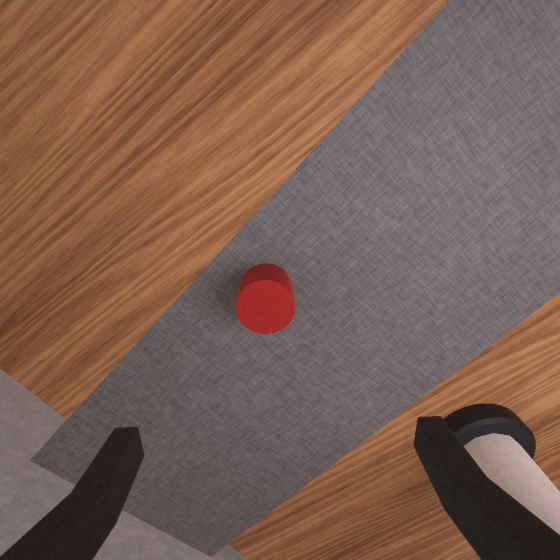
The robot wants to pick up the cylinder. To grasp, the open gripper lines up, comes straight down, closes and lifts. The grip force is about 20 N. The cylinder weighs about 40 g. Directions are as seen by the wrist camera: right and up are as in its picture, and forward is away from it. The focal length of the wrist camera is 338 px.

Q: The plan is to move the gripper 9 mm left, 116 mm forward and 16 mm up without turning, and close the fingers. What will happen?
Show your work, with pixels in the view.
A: Open fingertips: (201, 332) and (330, 327)
Their height above the table: 49 mm
Way in: clear.
Between the pads: nothing. They close 14 mm short of it.
Answer: The fingers miss it, and close on air.

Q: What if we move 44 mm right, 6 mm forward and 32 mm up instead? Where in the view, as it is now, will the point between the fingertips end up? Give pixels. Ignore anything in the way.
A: (413, 330)

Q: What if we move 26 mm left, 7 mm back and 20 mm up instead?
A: (190, 377)

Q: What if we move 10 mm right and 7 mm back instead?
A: (314, 449)

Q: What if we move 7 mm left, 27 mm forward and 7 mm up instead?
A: (260, 386)

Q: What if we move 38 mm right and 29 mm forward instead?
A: (375, 402)

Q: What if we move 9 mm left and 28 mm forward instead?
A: (256, 403)

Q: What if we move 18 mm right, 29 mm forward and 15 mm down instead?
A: (325, 440)

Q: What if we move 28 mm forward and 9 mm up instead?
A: (280, 379)
